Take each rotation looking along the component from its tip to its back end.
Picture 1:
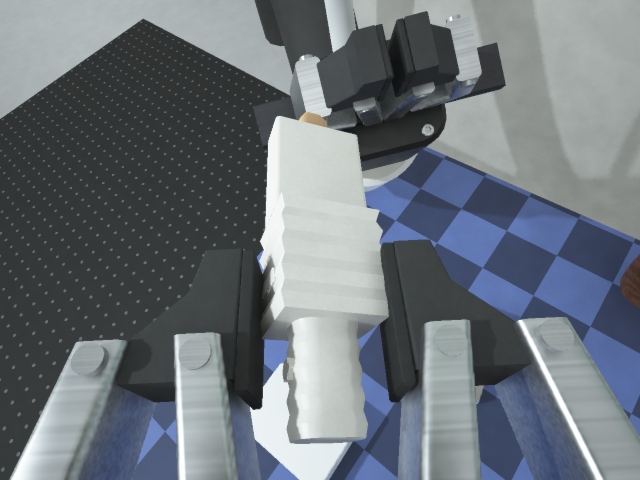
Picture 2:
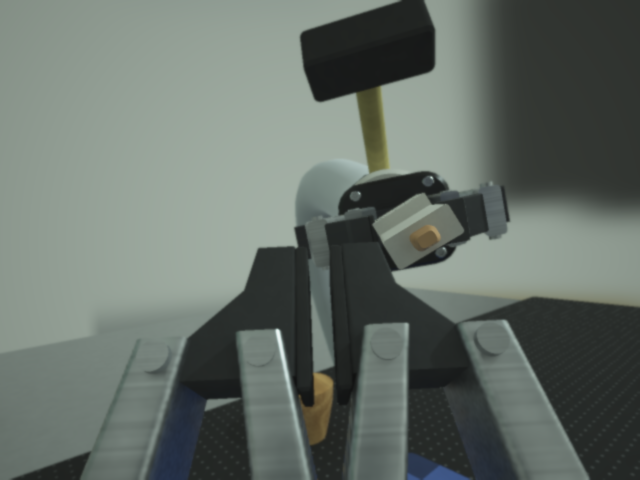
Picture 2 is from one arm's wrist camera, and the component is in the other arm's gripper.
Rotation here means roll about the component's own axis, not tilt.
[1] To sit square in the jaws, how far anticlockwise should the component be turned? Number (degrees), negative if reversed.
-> -21
